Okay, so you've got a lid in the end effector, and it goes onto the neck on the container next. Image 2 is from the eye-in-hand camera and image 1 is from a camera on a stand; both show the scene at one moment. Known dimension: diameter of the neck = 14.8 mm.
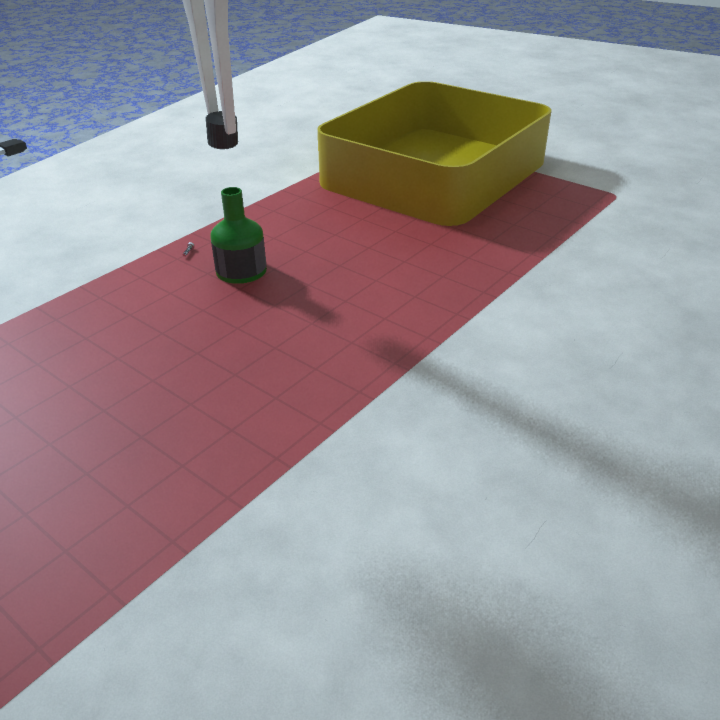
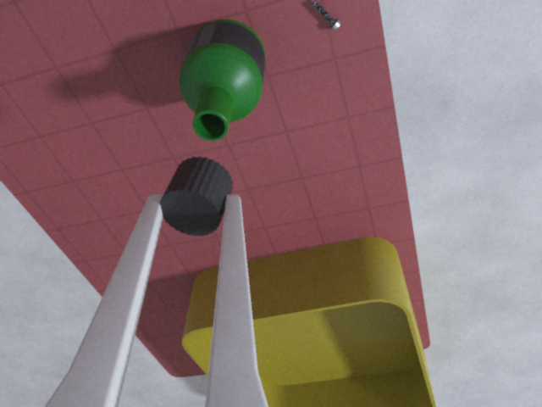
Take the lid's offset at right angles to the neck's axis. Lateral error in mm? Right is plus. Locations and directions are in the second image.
2.6 mm
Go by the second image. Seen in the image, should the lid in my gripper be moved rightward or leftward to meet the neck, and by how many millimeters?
Leftward, 2.6 mm
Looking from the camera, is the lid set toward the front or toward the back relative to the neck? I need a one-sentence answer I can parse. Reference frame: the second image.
It is set toward the front.
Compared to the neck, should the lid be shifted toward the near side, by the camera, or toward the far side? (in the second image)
Toward the far side, 1.1 mm.
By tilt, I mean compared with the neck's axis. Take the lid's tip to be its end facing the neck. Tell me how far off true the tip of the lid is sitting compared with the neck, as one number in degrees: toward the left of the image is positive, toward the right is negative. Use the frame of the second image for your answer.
-7°
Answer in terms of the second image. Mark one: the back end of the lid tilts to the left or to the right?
left
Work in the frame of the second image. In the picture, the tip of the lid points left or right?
right
